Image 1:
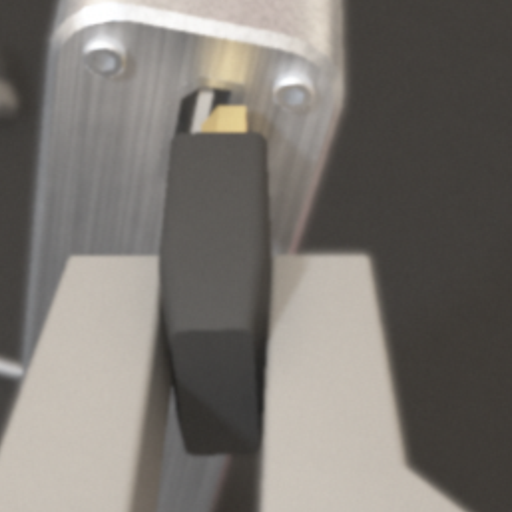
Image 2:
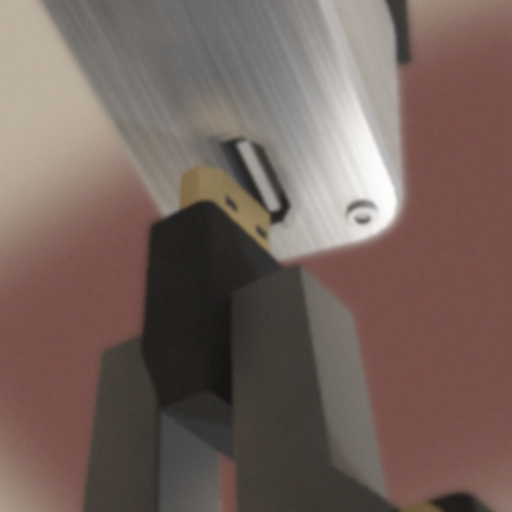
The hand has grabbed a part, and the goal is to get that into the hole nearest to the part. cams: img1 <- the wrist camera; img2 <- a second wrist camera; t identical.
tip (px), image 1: (226, 162)
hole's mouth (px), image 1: (197, 139)
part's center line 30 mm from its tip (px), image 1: (218, 372)
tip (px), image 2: (231, 198)
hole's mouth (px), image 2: (258, 181)
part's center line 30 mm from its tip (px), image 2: (227, 410)
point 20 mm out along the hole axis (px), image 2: (251, 301)
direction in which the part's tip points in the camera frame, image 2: [0.03, -0.82, 0.57]
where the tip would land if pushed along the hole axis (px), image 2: (232, 186)
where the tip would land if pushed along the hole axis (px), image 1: (228, 147)
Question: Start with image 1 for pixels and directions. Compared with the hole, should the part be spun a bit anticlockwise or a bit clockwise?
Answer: clockwise
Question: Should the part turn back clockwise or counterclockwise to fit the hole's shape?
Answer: clockwise
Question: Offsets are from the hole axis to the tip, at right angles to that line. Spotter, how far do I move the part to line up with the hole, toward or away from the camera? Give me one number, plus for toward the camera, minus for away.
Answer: +0.7 mm
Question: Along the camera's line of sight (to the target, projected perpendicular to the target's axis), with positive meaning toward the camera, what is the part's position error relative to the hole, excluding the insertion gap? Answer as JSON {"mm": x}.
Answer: {"mm": -0.7}
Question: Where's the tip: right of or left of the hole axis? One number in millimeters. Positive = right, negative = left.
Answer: 3.2
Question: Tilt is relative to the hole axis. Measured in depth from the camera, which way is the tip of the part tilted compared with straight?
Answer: Away from the camera
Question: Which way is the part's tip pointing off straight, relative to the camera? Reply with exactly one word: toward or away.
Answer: away
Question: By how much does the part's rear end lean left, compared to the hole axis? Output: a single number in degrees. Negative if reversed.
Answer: -1
